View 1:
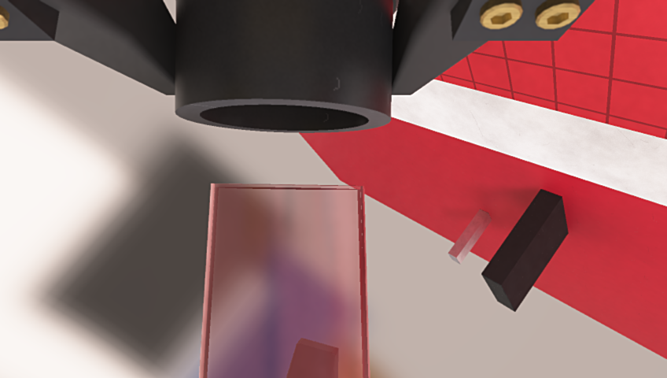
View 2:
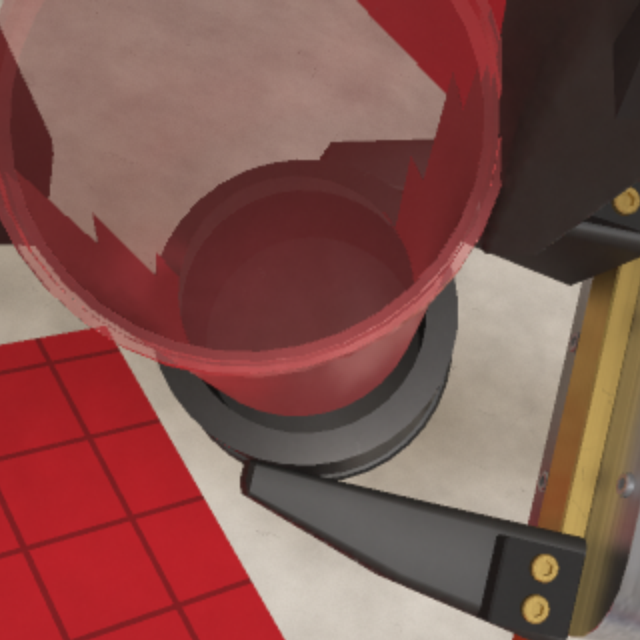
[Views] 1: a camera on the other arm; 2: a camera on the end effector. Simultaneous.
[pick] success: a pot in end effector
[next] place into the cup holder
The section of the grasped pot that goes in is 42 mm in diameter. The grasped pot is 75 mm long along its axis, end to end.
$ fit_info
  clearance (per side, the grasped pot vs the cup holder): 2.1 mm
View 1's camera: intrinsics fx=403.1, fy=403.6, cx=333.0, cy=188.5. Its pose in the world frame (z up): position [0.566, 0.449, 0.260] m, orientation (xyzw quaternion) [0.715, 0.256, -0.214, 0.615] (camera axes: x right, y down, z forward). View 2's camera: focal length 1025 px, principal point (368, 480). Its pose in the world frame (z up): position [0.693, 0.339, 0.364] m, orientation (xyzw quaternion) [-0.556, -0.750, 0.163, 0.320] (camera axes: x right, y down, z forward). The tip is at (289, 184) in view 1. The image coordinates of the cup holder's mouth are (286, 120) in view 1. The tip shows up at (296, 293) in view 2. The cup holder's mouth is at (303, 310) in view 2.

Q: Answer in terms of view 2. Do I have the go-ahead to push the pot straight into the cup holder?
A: Yes. It's lined up and straight, so push it straight in.
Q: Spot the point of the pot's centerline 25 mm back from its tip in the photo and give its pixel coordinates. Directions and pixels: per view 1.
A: (287, 273)
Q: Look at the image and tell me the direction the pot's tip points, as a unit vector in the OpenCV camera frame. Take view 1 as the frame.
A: [0.02, -1.00, -0.01]
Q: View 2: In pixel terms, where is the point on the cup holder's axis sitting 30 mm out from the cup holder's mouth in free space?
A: (291, 268)
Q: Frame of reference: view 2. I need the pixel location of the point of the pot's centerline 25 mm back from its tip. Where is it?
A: (285, 252)
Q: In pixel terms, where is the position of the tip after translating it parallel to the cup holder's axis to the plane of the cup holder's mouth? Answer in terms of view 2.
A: (303, 316)
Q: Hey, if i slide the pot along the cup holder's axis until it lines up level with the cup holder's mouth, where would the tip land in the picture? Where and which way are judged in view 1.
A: (290, 120)
